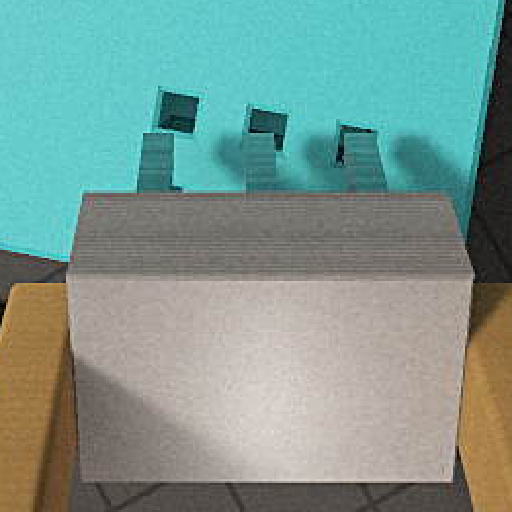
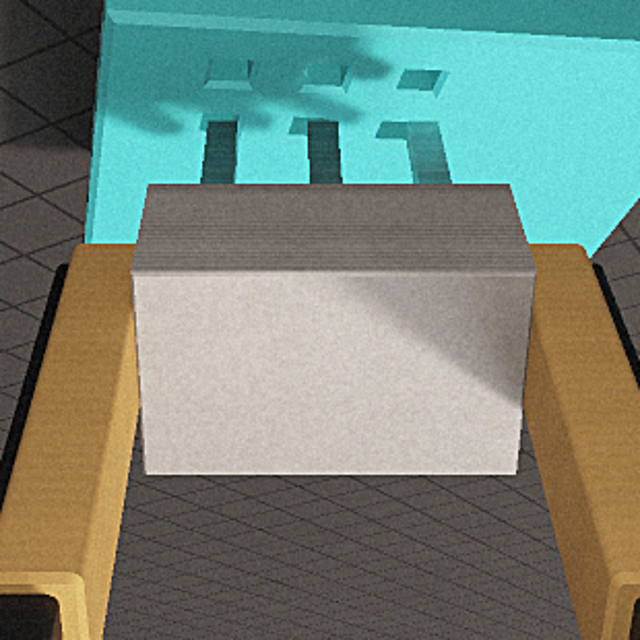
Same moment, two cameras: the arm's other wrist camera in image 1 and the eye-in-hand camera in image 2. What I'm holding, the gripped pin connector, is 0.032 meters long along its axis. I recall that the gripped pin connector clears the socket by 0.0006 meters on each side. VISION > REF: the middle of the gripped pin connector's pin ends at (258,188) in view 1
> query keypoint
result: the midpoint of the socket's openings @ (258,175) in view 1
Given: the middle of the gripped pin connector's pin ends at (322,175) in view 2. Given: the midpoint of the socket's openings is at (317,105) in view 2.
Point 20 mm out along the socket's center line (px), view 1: (253,202)
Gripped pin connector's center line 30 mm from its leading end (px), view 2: (331,361)
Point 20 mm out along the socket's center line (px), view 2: (331,253)
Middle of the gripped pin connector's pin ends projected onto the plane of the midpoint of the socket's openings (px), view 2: (315,105)
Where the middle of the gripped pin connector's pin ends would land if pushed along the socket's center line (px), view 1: (260,175)
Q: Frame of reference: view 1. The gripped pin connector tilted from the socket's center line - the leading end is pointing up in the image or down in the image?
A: Up
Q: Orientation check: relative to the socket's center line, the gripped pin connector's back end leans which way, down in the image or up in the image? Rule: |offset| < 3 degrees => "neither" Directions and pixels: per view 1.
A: Down
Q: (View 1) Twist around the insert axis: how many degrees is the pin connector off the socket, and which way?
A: 9°, counterclockwise
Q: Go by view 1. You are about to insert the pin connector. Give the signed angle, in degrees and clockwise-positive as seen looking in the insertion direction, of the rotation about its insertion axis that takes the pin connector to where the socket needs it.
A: +9°
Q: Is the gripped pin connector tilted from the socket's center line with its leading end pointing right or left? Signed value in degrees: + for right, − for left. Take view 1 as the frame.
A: -3
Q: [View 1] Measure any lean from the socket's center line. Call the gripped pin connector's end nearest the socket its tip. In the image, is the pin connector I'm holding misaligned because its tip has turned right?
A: No
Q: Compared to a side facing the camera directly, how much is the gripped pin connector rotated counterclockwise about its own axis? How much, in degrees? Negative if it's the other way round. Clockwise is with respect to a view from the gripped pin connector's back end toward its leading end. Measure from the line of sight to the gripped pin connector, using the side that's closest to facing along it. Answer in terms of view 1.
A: -3
